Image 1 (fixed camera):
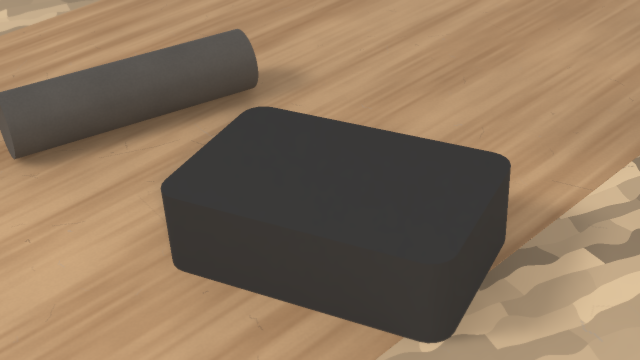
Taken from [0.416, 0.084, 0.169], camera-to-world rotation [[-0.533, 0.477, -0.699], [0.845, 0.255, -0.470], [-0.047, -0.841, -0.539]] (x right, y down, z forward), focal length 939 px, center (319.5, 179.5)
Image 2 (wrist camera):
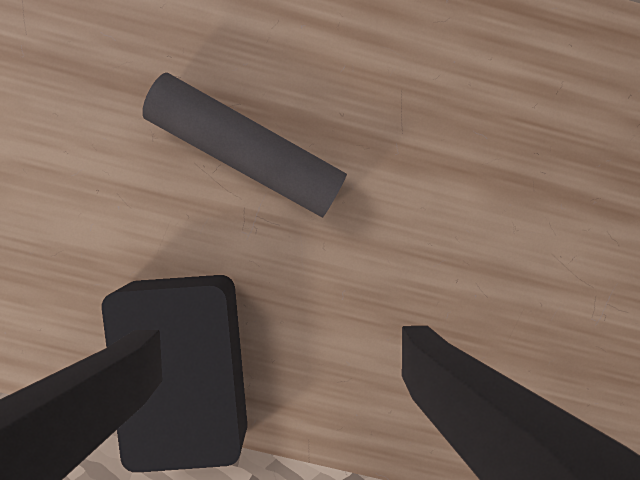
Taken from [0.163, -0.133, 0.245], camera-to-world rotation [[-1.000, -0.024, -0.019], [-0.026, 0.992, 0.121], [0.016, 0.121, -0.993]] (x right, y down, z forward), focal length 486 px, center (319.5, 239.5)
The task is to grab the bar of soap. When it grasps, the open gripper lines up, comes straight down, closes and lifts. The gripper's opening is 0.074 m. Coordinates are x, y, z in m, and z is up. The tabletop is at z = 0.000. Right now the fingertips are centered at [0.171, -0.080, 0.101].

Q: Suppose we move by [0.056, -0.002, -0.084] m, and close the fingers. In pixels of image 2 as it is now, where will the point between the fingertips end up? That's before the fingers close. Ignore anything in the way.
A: [175, 284]

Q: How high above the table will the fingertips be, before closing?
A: 0.016 m

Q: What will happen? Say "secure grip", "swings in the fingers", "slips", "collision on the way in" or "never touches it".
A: secure grip
